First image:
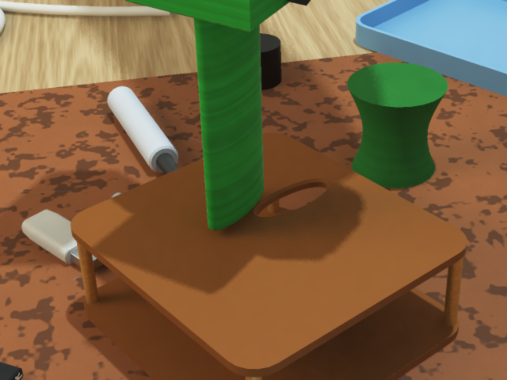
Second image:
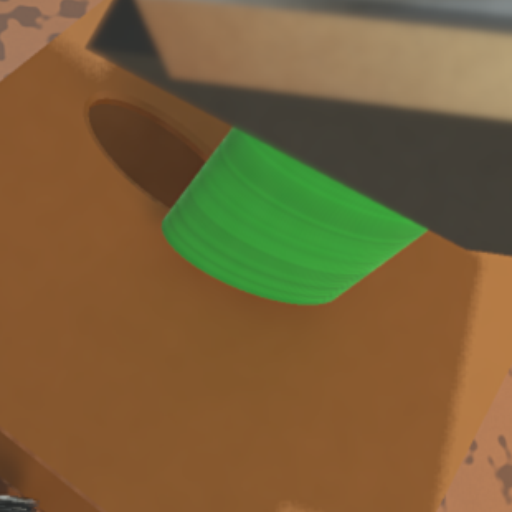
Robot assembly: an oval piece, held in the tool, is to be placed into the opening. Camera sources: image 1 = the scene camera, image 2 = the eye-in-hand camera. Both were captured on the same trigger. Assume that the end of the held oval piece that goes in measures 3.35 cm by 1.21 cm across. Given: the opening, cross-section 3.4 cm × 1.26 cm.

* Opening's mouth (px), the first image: (292, 197)
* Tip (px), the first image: (236, 207)
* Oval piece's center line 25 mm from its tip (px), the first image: (233, 150)
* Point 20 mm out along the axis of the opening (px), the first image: (291, 151)
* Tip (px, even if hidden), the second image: (251, 259)
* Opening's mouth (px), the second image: (167, 161)
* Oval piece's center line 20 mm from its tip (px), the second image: (293, 219)
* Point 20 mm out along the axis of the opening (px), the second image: (193, 115)
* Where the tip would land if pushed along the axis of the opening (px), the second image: (247, 264)
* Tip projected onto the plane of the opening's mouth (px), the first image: (236, 214)

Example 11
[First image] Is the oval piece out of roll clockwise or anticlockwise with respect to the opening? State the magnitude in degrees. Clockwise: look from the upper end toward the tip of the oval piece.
19 degrees anticlockwise

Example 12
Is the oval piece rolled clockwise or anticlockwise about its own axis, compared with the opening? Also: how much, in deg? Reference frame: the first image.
19 degrees anticlockwise

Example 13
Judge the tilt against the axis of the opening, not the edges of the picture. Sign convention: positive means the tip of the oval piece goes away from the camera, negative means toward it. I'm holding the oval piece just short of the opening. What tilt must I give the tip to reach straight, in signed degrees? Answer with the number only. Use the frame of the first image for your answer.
-3

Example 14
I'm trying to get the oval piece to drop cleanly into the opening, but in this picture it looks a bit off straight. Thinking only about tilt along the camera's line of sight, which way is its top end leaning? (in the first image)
Toward the camera

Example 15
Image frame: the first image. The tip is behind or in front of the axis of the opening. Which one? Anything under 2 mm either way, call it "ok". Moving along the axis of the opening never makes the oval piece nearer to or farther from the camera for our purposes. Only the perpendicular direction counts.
In front

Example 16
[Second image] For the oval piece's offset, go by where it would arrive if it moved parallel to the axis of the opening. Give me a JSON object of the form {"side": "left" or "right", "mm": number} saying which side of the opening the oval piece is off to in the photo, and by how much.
{"side": "right", "mm": 16.8}
